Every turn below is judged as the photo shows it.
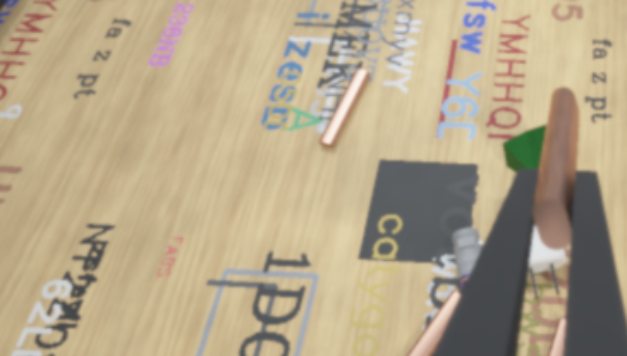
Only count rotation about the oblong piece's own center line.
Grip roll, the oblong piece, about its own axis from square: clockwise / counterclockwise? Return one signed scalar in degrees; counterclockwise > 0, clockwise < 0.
+16
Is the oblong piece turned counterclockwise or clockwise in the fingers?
counterclockwise
